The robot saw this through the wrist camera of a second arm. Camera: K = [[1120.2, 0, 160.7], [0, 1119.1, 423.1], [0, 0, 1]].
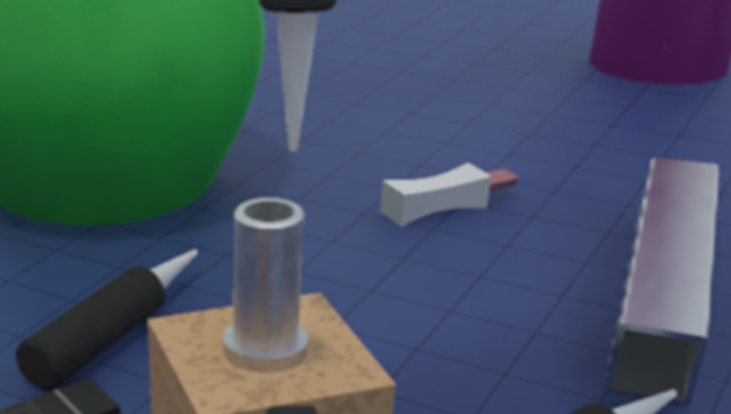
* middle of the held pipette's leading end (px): (293,150)
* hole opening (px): (269,211)
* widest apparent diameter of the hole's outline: 51 px
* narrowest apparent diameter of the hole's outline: 21 px
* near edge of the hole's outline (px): (268,222)
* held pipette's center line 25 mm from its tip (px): (297,14)
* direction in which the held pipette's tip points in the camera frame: [0.02, 0.89, 0.46]
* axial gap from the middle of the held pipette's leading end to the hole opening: 5.9 mm
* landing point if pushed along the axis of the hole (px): (291,178)

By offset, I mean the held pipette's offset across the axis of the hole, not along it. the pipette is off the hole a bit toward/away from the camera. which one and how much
away, 15.6 mm

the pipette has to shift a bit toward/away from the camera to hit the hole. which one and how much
toward, 15.6 mm

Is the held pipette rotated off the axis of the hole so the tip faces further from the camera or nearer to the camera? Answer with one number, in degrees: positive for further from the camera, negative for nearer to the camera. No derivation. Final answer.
-7.5

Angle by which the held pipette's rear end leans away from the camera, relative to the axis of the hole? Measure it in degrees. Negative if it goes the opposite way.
7.5

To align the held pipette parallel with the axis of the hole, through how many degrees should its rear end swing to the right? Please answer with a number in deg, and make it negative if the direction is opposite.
0.4
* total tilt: 7.5 degrees
